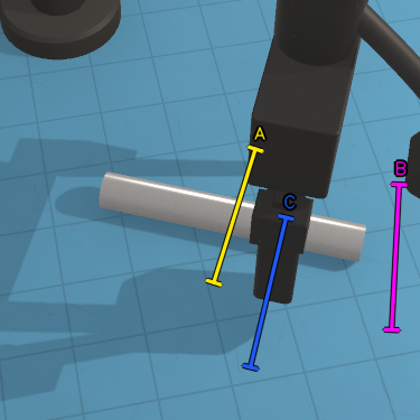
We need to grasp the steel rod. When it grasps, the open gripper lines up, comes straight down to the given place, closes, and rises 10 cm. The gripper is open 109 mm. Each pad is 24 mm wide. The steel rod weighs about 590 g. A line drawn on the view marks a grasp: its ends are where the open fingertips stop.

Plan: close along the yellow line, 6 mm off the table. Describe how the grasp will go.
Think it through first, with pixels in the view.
Open fingertips: (213, 282) and (255, 149)
Way in: clear.
The fingers overlap it by 18 mm from their tips.
They only catch its edge, so the first finger pushes it aside.
Answer: A finger catches its edge, and pushes it aside.
